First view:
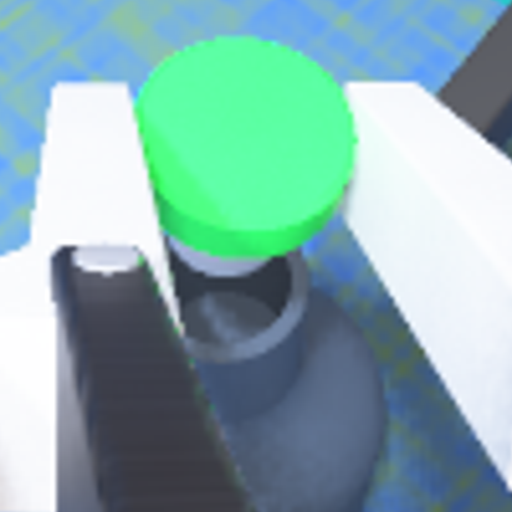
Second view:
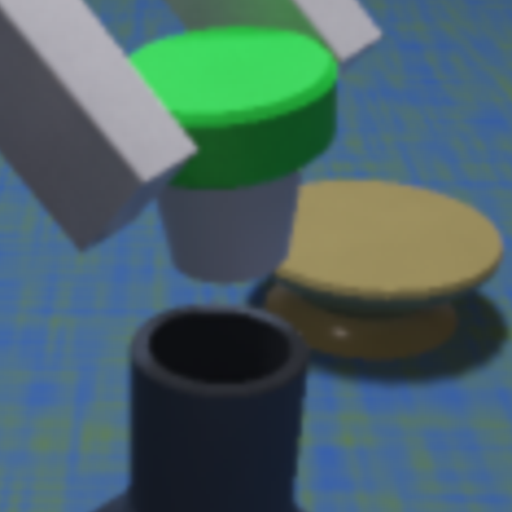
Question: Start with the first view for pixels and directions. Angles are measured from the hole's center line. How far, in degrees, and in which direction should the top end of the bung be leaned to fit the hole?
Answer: 7° to the left
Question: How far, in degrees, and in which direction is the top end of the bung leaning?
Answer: 7° to the right
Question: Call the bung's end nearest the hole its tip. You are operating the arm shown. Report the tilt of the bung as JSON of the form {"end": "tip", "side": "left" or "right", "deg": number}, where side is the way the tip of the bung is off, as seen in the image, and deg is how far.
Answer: {"end": "tip", "side": "left", "deg": 7}
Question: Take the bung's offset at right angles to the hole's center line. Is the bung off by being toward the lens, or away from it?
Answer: Away from the lens, 1 mm.
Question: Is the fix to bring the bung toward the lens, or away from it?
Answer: Toward the lens, 1 mm.
